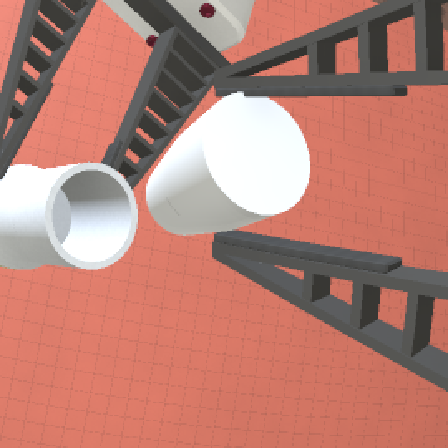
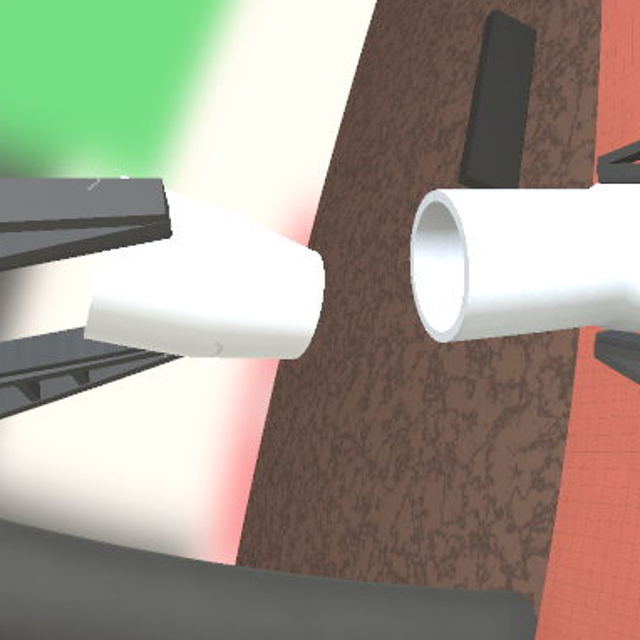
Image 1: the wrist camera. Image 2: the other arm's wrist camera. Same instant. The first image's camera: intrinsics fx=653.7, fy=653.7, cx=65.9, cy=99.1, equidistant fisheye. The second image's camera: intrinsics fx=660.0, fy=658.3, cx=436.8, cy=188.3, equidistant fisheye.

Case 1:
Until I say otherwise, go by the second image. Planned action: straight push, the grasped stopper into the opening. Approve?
Not yet. Tilt the grasped stopper's tail end 14° toward the bottom of the picture and 8° further from the camera, pivoting on its leading end. Shift the grasped stopper 4 mm toward the top of the picture and 5 mm further from the camera. Then guide it straight in.
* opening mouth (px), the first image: (93, 215)
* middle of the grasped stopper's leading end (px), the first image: (180, 198)
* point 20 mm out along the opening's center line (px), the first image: (152, 214)
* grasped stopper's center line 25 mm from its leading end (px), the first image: (256, 153)
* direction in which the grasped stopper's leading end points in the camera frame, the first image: [-0.31, 0.39, 0.87]
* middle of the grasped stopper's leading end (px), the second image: (302, 305)
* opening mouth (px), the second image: (436, 266)
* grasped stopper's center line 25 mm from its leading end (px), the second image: (106, 257)
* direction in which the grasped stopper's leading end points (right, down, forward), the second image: [0.85, 0.27, 0.45]
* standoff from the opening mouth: 20 mm
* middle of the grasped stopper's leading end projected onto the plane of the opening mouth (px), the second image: (452, 296)
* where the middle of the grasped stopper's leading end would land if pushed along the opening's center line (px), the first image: (118, 202)
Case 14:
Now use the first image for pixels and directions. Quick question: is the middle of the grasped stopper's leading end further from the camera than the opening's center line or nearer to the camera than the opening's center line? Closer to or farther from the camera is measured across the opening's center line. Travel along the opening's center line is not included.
further
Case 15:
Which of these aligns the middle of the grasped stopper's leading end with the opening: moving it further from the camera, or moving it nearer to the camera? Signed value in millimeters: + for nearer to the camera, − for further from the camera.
6
